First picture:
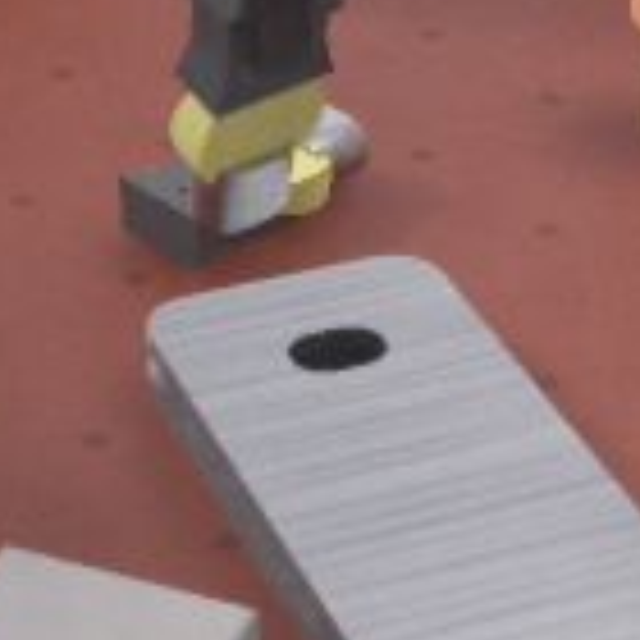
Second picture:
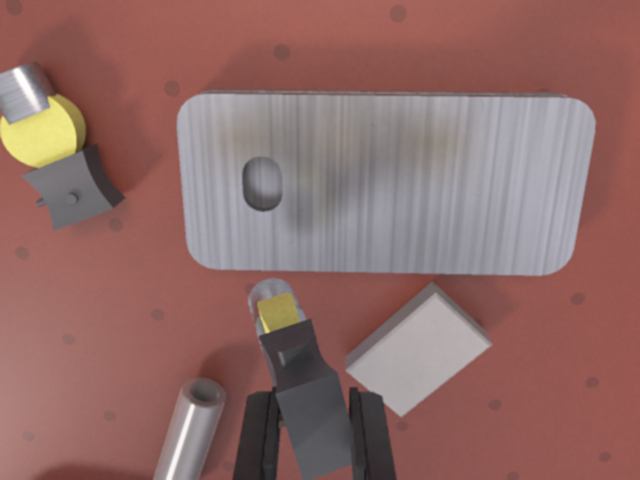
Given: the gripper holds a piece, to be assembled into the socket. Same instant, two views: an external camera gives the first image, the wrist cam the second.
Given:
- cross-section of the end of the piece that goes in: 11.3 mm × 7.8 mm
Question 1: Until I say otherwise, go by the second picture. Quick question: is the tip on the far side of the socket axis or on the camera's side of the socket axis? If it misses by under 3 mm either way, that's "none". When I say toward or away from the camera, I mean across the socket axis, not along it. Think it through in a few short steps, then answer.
The second picture: tip at (273, 306), socket at (262, 184)
The first picture: tip at (236, 200), socket at (338, 349)
Let g be the gap along the axis, d the offset away from the second picture's camera, and s the offset to the right in the second picture
s ≈ 8.8 mm
In the second picture it looks 17.9 mm out along the axis: 0.3 g + 0.95 d - 0.12 s = 17.9
In the first picture it looks 15.2 mm out along the axis: 0.83 g - 0.06 d - 0.56 s = 15.2
Solving: g = 25.1 mm, d = 12.0 mm
Final answer: Far side
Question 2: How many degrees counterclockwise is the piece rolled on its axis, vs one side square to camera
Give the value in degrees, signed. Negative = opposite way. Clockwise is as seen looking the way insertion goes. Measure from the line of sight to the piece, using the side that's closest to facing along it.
-4
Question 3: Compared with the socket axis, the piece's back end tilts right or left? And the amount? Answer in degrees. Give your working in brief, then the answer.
Tip at (273, 306)
30 mm back along its center line: (317, 422)
If it were straight, that would be at (246, 424)
The difference has a component of 66.8 px right
At about 8.19 px/mm, that's 66.8 / 8.19 = 8.2 mm
Its back end leans asin(8.2 / 30) = 16° that way, so its tip points left
Final answer: 16° right
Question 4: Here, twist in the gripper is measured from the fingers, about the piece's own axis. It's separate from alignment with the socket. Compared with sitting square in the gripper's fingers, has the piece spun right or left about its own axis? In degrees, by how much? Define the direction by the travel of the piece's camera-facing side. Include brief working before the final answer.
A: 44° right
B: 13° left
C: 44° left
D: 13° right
Across its tip, its midline runs from (252, 313) to (294, 299)
Square in the fingers, that would run from (251, 309) to (294, 304)
So it's rolled about 13° left
Final answer: B
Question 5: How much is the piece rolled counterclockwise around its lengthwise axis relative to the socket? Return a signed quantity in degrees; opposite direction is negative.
13
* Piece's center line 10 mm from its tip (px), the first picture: (245, 132)
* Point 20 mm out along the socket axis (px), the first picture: (342, 196)
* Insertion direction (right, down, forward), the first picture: [0.00, 0.78, 0.62]
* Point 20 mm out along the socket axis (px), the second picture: (247, 217)
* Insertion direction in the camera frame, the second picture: [0.03, -0.36, 0.93]
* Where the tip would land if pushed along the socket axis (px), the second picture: (286, 249)
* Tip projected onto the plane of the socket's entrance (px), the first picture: (236, 397)
